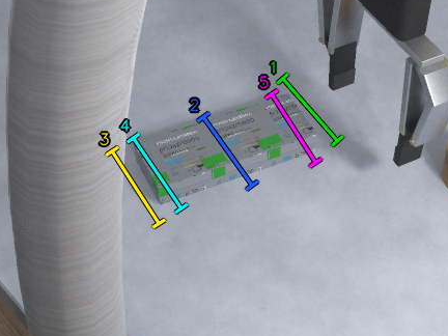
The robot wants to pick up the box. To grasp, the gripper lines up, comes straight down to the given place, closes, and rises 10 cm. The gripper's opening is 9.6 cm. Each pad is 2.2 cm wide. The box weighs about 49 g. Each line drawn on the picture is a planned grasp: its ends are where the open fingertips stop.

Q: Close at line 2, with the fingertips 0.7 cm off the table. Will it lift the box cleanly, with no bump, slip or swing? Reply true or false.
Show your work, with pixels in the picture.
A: Open fingertips: (203, 117) and (252, 185)
Way in: clear.
The fingers overlap it by 1.5 cm from their tips.
Width at the pads: 5.8 cm
Once gripped, the pads press on it head-on.
Weight: about 49 g
Center of mass: (226, 147), 0.1 cm horizontally from the middle of where it's gripped
The pads can hold that.
Answer: true
